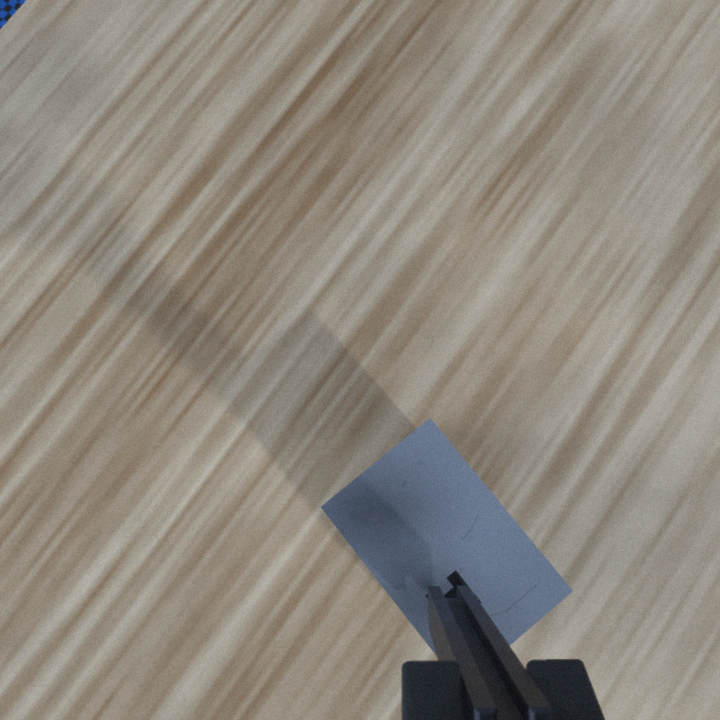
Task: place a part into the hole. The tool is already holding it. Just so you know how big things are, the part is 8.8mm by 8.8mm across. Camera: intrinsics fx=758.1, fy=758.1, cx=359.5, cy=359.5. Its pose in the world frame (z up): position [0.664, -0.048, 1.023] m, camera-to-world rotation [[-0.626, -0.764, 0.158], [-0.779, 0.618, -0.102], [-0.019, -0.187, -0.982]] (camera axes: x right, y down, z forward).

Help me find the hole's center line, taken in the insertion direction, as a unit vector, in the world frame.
[0.00, 0.00, -1.00]
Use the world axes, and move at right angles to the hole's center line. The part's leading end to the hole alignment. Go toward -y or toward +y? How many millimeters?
2 mm -y
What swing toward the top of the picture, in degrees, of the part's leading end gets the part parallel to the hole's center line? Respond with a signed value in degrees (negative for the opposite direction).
-4
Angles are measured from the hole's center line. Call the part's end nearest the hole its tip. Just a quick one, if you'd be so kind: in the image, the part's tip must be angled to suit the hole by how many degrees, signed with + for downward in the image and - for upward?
+4°
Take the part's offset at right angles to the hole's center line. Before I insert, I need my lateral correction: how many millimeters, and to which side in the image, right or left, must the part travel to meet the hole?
2 mm, right
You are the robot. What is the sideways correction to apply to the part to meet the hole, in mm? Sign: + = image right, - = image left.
+2 mm
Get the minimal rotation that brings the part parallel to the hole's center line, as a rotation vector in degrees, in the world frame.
[3, 3, 0]
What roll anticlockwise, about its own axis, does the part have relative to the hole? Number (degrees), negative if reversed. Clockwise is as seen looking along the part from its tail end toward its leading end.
-38
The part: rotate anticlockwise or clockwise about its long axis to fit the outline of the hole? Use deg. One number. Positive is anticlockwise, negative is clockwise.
38
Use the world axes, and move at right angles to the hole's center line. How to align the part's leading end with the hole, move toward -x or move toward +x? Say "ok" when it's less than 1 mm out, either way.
ok
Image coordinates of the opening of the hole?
[453, 598]
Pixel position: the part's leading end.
[448, 606]
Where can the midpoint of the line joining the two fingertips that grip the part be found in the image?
[490, 692]
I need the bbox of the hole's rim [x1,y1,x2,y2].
[428, 571, 478, 627]
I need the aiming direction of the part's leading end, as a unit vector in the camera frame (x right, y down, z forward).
[0.02, 0.12, 0.99]
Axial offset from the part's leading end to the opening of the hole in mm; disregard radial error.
Unclear when looking along the axis: roughly 0 to 17 mm. A look from the side would help.
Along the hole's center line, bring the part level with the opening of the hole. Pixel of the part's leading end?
[444, 601]
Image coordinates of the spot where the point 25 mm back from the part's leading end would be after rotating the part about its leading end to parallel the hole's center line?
[461, 624]
